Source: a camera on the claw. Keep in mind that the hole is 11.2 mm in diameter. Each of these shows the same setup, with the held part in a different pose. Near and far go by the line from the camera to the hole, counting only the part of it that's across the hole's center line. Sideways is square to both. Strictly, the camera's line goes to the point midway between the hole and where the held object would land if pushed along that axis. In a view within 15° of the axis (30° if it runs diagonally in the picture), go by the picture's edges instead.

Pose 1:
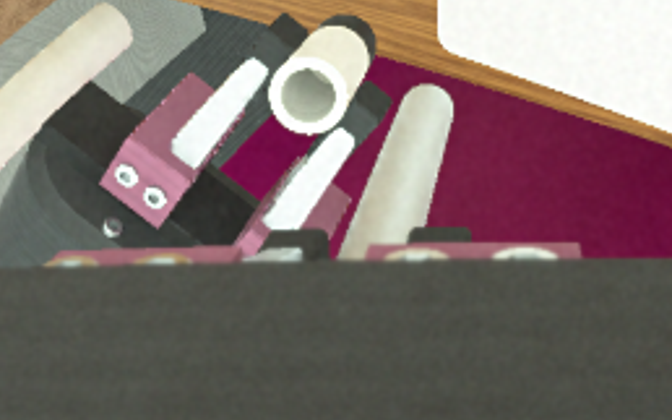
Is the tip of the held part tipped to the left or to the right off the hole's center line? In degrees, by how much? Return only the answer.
right, 1°
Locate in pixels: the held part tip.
[427, 109]
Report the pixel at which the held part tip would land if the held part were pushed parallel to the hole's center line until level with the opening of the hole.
[431, 94]

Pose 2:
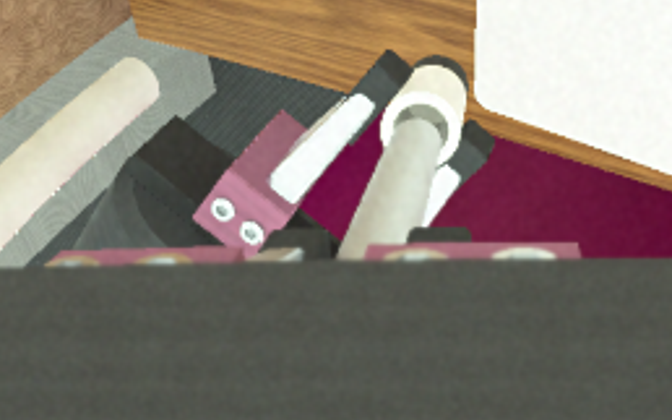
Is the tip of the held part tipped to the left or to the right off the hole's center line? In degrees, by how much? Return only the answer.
0°
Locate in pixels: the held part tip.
[415, 144]
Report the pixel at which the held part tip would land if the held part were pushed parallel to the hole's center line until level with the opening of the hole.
[420, 131]

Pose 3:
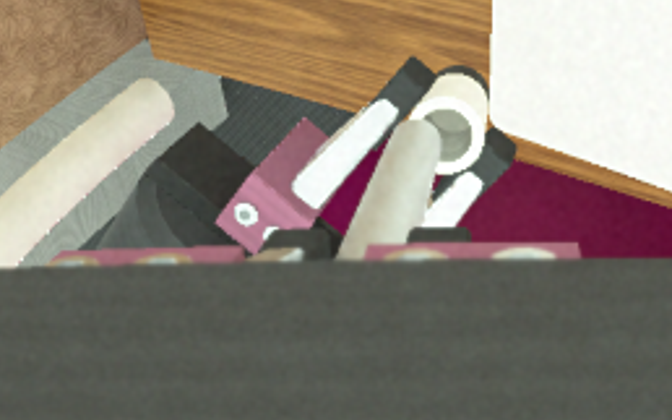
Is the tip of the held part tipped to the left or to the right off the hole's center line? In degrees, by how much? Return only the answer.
left, 1°
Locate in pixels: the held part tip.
[415, 144]
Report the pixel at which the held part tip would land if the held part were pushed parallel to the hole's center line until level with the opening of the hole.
[421, 131]

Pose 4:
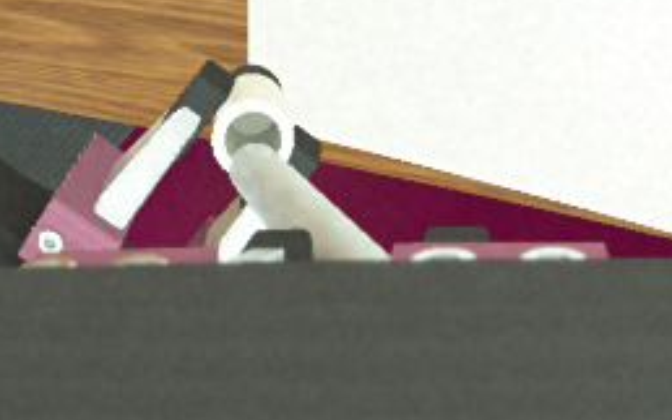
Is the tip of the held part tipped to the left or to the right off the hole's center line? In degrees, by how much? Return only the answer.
left, 10°
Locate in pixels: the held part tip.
[254, 168]
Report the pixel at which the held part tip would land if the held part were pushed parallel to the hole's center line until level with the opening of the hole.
[254, 159]

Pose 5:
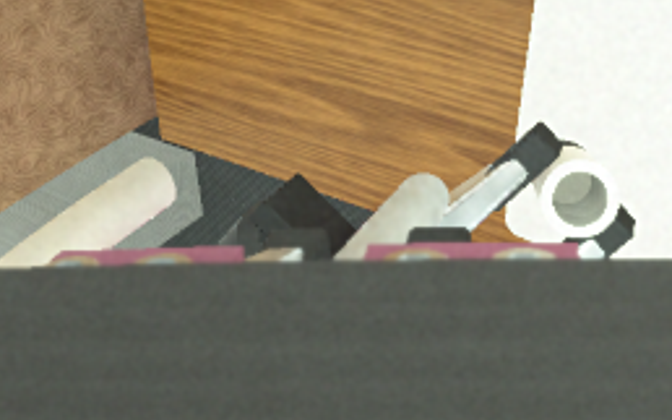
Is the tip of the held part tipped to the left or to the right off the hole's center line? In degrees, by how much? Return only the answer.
right, 2°
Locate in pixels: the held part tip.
[423, 198]
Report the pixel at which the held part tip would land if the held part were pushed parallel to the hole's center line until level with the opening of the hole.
[426, 192]

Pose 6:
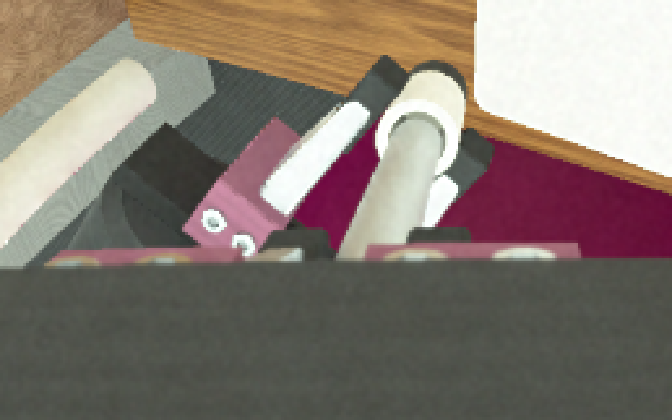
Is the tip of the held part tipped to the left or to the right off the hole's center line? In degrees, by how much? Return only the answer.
0°
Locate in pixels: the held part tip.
[415, 144]
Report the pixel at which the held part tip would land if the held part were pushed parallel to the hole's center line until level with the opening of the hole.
[417, 140]

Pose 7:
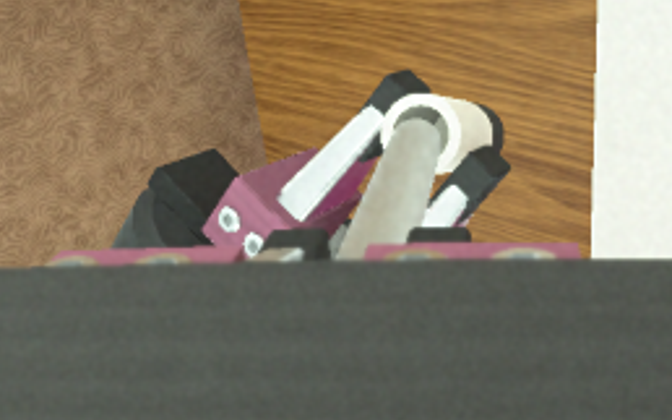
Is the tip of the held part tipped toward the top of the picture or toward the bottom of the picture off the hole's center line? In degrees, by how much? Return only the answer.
up, 14°
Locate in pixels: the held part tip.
[415, 144]
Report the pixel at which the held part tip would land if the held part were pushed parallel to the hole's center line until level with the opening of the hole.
[420, 143]
